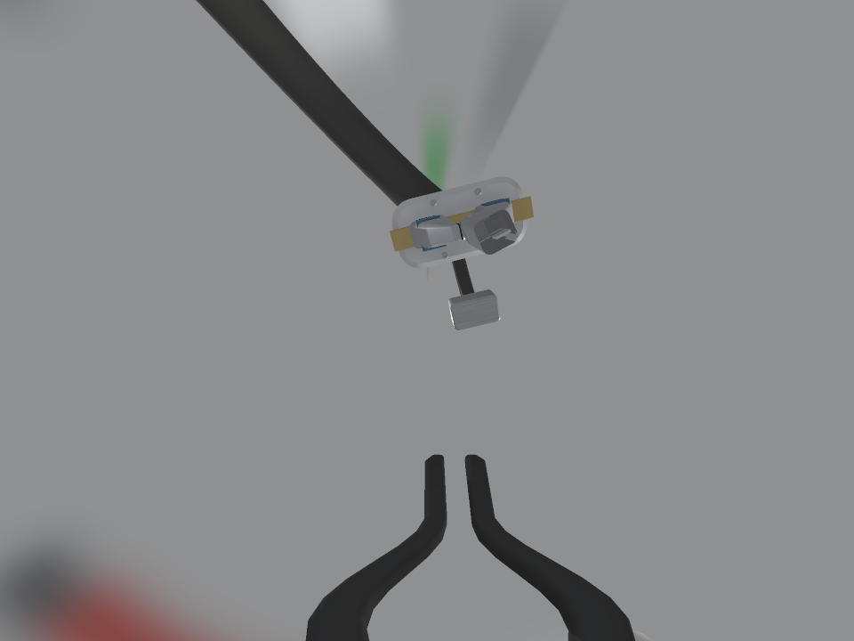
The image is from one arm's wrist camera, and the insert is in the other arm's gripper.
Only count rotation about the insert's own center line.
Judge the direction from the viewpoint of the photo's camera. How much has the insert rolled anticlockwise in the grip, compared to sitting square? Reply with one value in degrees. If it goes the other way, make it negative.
+14.9
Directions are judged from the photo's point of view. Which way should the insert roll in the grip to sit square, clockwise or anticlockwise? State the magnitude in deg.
14.9° clockwise
